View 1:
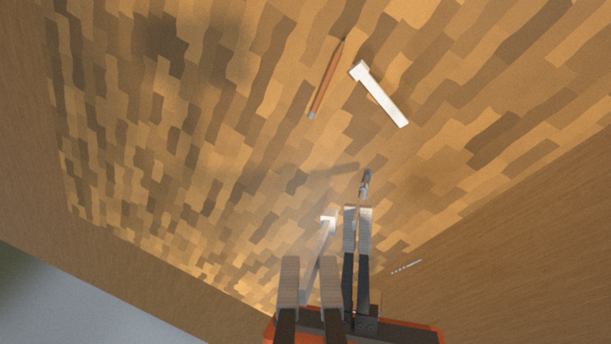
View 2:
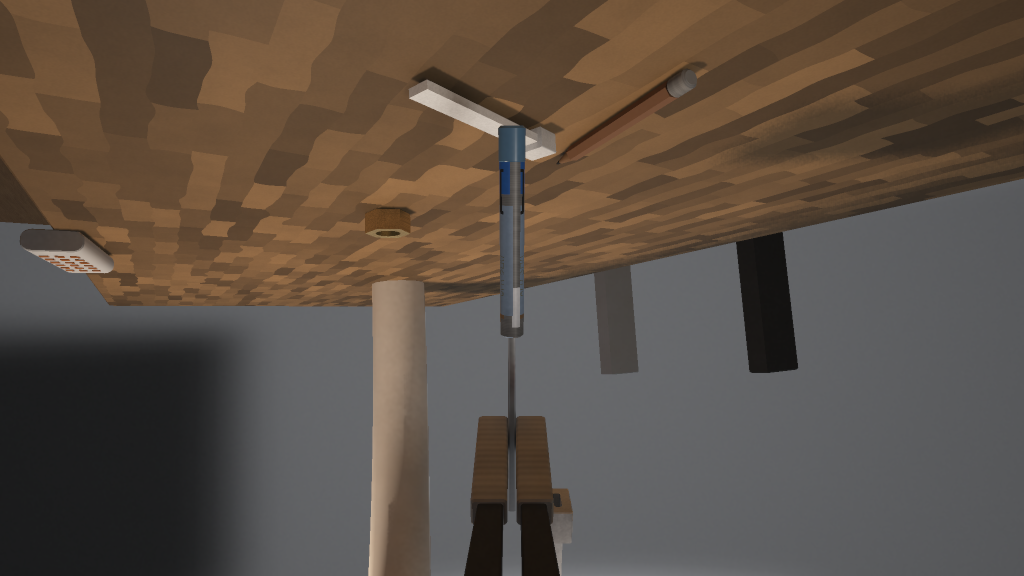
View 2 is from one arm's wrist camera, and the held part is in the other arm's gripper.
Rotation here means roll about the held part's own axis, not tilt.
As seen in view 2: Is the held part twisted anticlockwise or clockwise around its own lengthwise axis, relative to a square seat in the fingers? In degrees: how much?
Clockwise, 1°
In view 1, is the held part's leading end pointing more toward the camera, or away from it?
Away
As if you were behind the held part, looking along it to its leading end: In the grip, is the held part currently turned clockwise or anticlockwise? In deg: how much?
Anticlockwise, 1°
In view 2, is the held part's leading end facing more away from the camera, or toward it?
Toward
